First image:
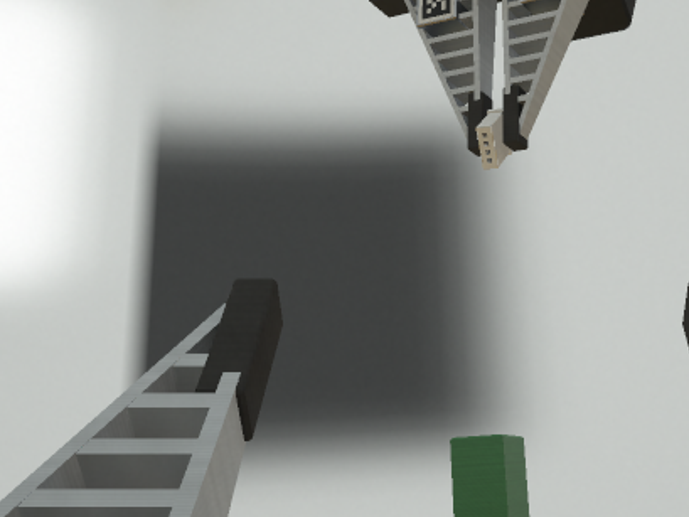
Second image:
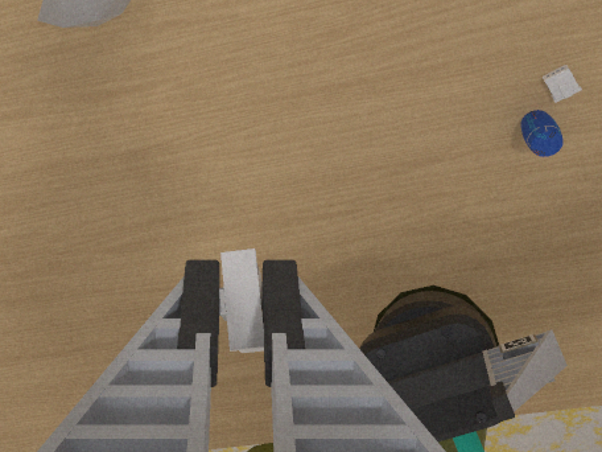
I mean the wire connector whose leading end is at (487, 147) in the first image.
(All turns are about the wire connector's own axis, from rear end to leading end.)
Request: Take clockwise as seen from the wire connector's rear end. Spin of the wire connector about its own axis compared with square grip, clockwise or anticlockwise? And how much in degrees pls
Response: anticlockwise, 6 degrees
